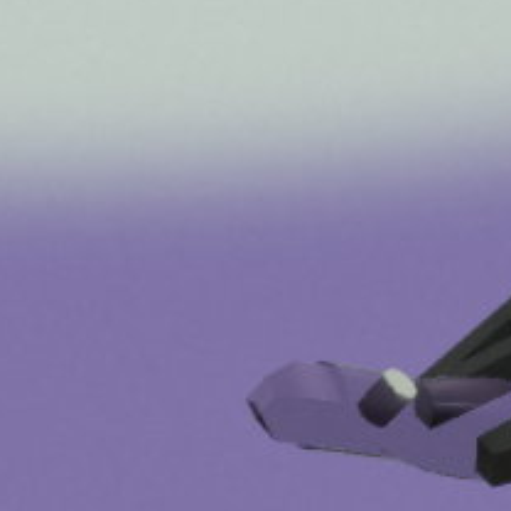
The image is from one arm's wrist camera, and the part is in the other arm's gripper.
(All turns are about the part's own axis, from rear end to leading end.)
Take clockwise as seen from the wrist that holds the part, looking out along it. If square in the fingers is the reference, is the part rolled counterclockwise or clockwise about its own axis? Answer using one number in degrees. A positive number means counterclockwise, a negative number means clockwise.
16
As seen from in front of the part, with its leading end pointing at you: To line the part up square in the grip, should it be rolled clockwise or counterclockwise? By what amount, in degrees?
counterclockwise, 16 deg
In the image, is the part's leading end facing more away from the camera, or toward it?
toward
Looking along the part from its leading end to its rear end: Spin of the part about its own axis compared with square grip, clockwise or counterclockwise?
clockwise
